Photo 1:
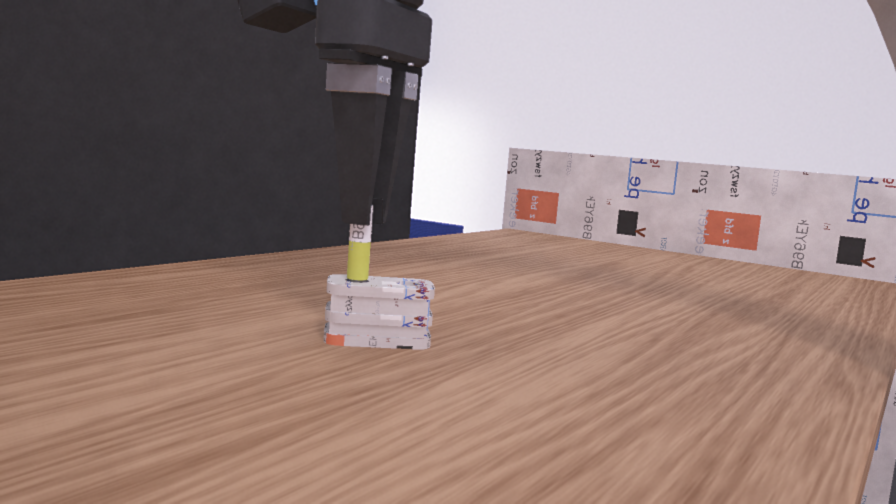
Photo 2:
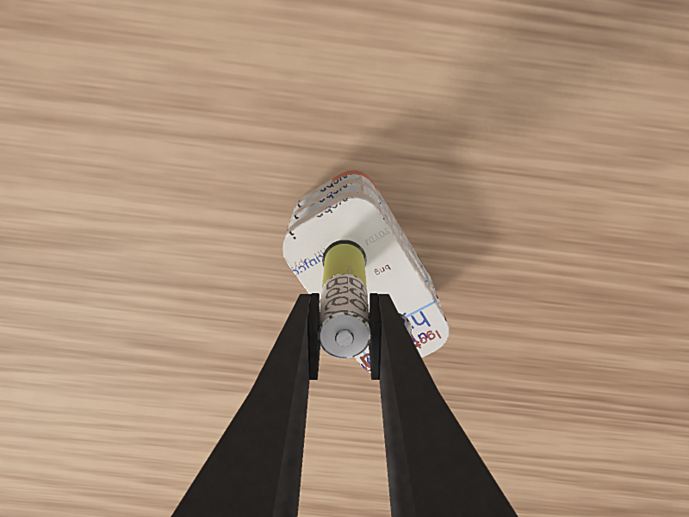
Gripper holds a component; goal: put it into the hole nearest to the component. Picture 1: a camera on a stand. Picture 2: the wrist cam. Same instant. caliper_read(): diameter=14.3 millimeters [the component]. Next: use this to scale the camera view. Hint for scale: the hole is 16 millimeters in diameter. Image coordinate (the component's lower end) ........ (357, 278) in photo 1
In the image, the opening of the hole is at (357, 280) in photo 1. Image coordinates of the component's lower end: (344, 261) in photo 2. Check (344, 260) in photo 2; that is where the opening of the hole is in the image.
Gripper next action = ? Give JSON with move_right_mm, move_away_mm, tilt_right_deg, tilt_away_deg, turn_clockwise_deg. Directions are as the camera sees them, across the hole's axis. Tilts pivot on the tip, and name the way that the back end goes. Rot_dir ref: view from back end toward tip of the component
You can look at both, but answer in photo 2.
{"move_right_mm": 0.0, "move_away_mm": 0.0, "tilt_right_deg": 0, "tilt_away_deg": 0, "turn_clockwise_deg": 0}
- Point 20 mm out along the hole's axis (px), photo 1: (359, 250)
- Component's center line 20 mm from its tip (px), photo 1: (359, 249)
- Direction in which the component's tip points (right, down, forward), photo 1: [-0.08, 0.99, 0.14]
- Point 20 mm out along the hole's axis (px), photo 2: (344, 284)
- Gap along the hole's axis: 0.0012 m
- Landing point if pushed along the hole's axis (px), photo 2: (344, 260)
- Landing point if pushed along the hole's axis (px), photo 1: (357, 280)
